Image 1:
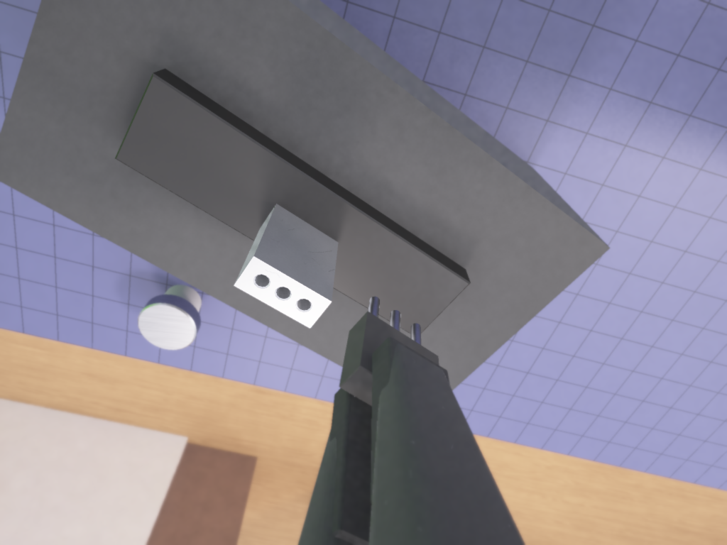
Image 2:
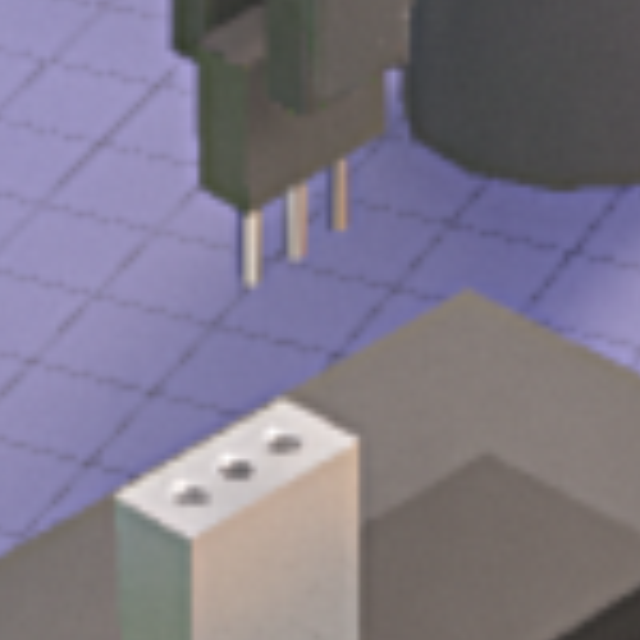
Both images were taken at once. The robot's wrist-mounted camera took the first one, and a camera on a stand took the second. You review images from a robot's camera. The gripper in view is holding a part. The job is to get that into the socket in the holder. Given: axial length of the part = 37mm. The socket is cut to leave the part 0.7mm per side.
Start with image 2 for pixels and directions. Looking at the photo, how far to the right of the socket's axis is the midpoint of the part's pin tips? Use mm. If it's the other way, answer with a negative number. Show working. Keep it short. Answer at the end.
Leading end at (294, 251), socket at (237, 467)
Gap along the axis ≈ 9.4 mm
Pushed straight in, it lands at (294, 312)
Its miss has a component of 58.7 px to the right
Scale that way ≈ 7.86 px/mm
Offset = 58.7 / 7.86 = 7.5 mm
Answer: 7.5

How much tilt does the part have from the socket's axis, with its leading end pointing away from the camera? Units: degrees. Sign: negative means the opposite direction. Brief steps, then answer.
Leading end at (294, 251)
20 mm back along its center line: (292, 124)
If it were straight, that would be at (293, 117)
The difference has a component of 6.7 px nearer to the camera
At about 4.0 px/mm, that's 6.7 / 4.0 = 1.7 mm
Its tail end leans asin(1.7 / 20) = 5° that way, so its leading end points further from the camera
Answer: 5

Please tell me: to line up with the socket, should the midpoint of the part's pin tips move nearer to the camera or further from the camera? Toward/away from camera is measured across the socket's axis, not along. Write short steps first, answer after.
Image 2: leading end at (294, 251), socket at (237, 467)
Image 1: leading end at (395, 314), socket at (283, 293)
Let g be the gap along the axis, d the offset away from image 2's camera, and s the offset to the right in image 2
s ≈ 7.5 mm
In image 2 it looks 27.9 mm out along the axis: 0.82 g + 0.57 d = 27.9
In image 1 it looks 35.1 mm across the axis (right is positive): 0.89 d + 0.46 s = 35.1
Solving: g = 9.3 mm, d = 35.6 mm
Answer: nearer

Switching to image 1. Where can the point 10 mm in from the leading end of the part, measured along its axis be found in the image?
(394, 333)

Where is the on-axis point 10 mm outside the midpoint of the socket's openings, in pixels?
(278, 311)

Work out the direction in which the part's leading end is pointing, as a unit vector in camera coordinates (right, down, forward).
[0.10, -0.51, 0.85]

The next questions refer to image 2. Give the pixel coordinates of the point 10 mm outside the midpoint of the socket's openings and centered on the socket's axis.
(236, 401)

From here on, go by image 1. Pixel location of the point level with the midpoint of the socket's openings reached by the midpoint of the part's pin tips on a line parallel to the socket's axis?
(394, 297)
